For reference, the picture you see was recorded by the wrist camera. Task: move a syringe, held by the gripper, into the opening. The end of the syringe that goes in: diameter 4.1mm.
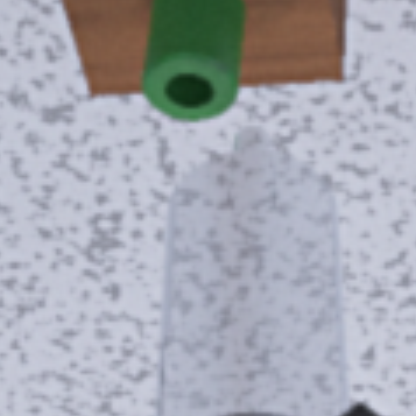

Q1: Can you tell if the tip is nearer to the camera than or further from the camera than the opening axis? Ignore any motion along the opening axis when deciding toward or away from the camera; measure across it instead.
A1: nearer

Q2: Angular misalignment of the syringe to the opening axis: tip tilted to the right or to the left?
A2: left

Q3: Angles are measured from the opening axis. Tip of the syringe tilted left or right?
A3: Left

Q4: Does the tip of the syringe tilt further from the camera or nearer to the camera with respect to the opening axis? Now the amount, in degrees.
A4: further, 13°
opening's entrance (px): [189, 90]
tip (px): [252, 140]
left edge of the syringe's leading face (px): [233, 139]
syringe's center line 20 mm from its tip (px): [252, 284]
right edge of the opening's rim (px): [214, 93]
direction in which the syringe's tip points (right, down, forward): [-0.02, -0.53, 0.85]
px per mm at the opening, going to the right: 10.9
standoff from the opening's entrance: 7.7 mm
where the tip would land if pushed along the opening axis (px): [258, 78]
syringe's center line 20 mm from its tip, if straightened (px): [236, 322]
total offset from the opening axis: 6.6 mm
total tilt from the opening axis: 13°
